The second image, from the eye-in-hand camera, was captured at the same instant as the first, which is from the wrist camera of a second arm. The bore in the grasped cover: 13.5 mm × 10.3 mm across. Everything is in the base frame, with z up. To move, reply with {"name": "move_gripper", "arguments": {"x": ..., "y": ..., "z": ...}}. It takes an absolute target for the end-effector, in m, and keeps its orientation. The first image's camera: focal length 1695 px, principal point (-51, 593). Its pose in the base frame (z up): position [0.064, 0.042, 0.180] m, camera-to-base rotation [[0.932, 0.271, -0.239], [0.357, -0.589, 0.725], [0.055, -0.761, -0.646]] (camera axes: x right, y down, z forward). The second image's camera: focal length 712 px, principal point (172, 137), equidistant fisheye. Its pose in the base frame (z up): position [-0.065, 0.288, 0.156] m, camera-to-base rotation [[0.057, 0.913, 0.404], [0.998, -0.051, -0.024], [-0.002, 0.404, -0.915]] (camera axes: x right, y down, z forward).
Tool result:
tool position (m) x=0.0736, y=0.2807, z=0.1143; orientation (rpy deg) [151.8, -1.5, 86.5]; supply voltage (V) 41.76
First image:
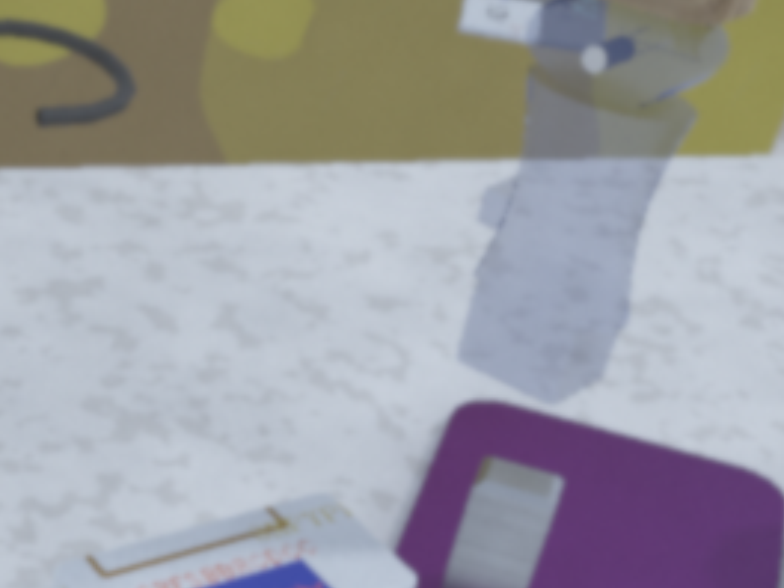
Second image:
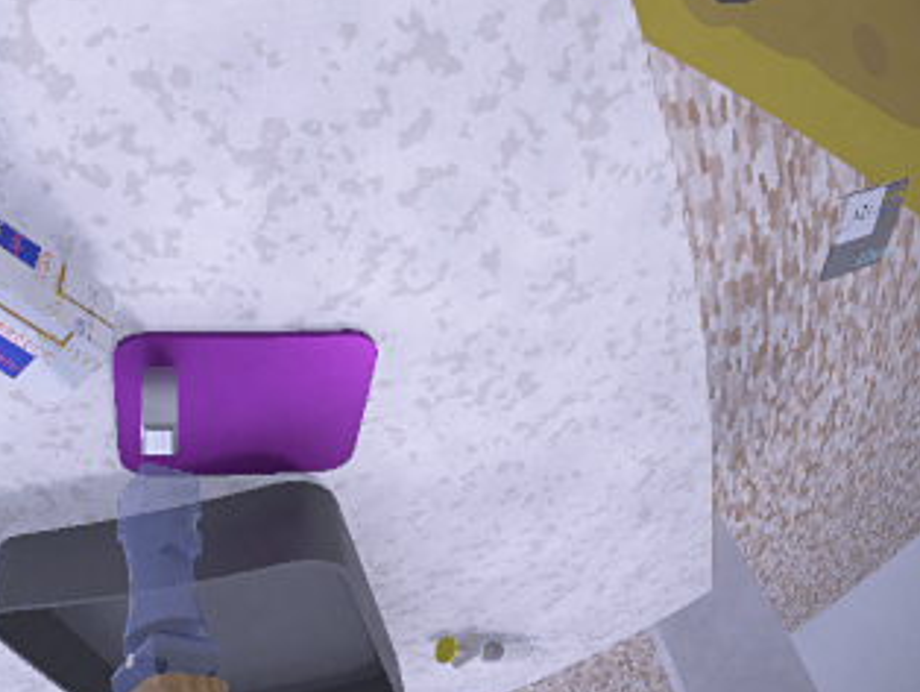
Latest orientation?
[151.8, -1.5, 86.5]

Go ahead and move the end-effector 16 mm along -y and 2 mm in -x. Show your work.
Now at x=0.0736, y=0.2807, z=0.1143
Move by x=-0.0020, y=-0.0160, z=0.0000
x: 0.0736 - 0.0020 = 0.0716
y: 0.2807 - 0.0160 = 0.2647
z: 0.1143 + 0.0000 = 0.1143
Final answer: {"name": "move_gripper", "arguments": {"x": 0.0716, "y": 0.2647, "z": 0.1143}}

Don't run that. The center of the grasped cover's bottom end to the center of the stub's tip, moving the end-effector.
{"name": "move_gripper", "arguments": {"x": 0.0776, "y": 0.2805, "z": 0.0955}}
